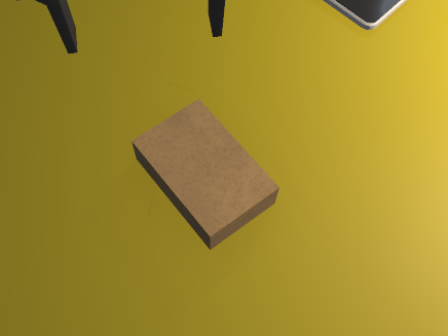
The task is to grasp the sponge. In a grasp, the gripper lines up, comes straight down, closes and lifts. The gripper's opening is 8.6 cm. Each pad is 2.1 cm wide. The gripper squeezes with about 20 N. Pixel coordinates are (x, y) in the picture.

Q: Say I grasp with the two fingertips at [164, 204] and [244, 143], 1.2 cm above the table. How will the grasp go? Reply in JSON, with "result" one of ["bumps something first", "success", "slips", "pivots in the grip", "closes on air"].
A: {"result": "success"}
